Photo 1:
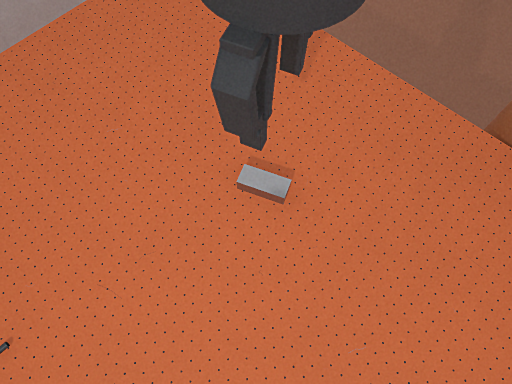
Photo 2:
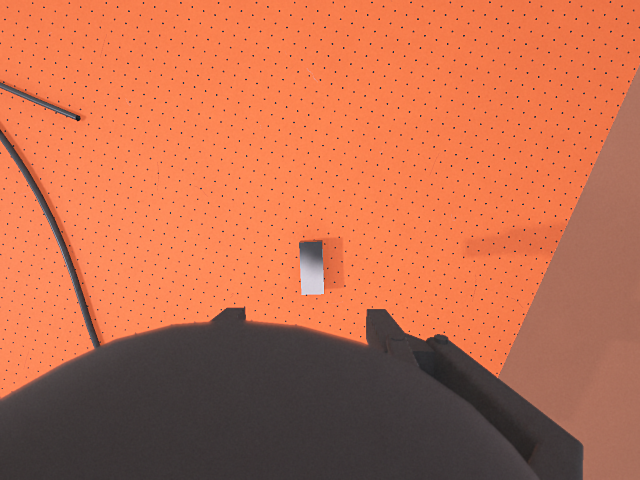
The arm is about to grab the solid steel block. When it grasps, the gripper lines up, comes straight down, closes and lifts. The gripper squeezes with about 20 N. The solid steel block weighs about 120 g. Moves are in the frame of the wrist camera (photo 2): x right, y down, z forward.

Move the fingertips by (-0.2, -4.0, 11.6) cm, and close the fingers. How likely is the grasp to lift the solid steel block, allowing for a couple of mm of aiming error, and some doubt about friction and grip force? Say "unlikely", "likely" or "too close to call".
likely
